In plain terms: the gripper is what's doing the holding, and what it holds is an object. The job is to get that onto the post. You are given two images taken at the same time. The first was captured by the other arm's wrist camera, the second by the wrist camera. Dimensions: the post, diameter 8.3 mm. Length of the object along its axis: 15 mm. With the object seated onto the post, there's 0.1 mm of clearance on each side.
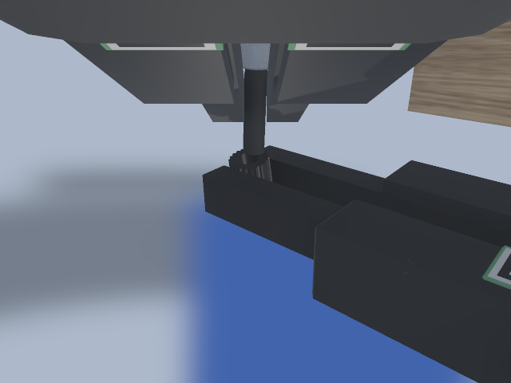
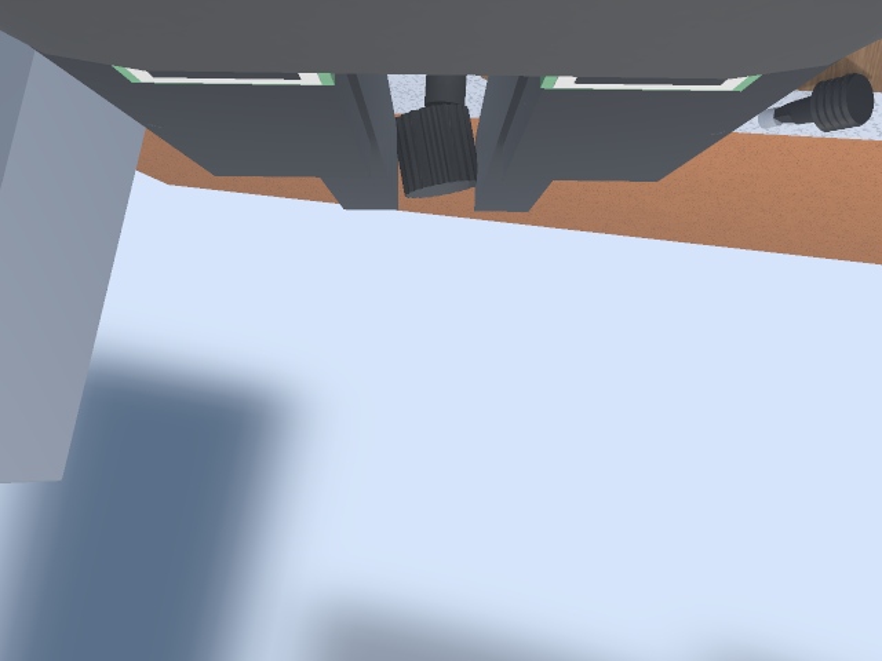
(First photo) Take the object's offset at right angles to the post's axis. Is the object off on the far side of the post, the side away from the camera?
No
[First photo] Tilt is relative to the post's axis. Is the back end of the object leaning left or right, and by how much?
Right, 9°
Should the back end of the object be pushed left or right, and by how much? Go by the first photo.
Left, 9°
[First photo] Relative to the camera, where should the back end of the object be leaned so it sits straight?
Toward the camera
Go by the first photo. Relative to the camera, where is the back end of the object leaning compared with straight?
Away from the camera
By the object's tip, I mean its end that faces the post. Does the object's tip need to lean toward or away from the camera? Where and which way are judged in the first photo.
It needs to lean away from the camera.
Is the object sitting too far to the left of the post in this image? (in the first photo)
Yes
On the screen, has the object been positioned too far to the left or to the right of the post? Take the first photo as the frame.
It has been positioned too far to the left.
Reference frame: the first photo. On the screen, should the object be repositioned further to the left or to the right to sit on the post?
It should be repositioned further to the right.
